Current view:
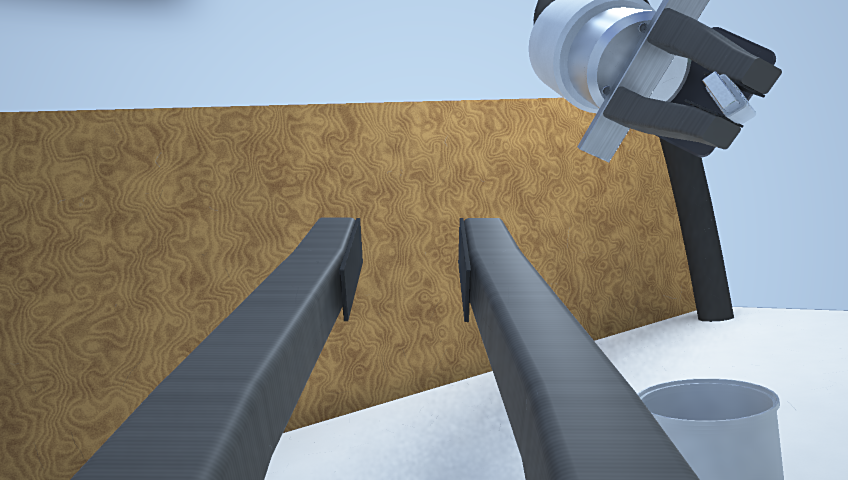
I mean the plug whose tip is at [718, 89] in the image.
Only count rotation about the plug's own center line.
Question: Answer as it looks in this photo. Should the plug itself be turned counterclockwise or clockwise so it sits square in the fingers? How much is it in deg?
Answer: counterclockwise, 26°
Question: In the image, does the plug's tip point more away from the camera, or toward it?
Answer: toward
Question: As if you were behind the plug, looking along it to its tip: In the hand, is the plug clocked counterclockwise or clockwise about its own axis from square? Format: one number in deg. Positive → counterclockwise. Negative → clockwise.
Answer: 26
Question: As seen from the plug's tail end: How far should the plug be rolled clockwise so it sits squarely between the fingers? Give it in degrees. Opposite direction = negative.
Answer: 26
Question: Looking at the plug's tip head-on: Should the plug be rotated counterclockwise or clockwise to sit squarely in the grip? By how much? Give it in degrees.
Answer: counterclockwise, 26°
